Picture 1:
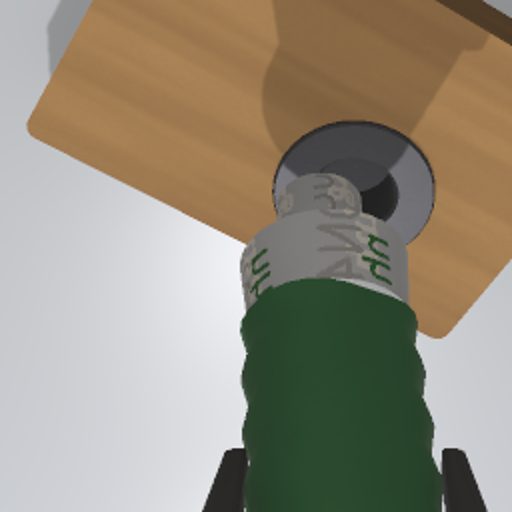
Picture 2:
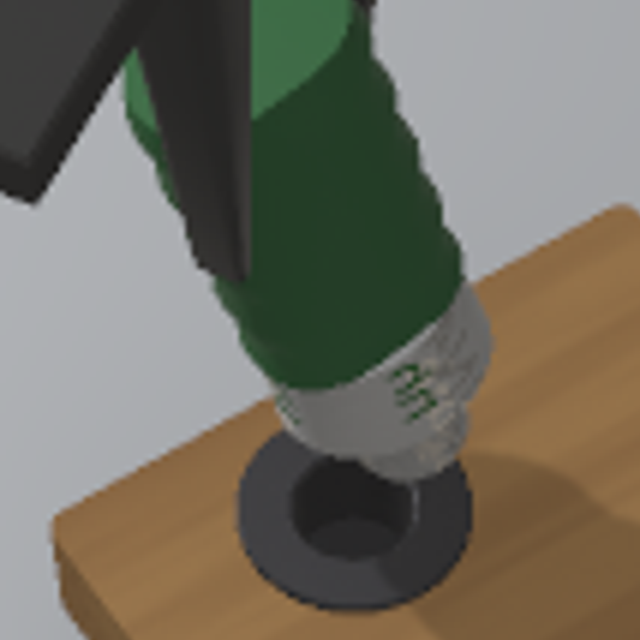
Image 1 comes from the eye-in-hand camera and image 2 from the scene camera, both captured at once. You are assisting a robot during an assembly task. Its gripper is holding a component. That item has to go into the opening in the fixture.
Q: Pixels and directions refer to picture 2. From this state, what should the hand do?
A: Tilt the component's rear end 17° right and 2° to the near side, pivoting on its tip. Move the component 7.5 mm left and 3.7 mm to the near side. Then push it straight in.
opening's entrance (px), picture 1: [354, 196]
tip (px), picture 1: [318, 200]
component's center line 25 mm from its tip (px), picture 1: [328, 316]
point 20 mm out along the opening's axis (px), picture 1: [354, 256]
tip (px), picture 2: [414, 434]
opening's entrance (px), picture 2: [354, 505]
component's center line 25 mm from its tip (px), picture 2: [355, 306]
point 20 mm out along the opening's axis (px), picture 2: [354, 411]
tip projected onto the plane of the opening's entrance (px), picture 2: [412, 482]
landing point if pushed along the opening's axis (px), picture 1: [319, 171]
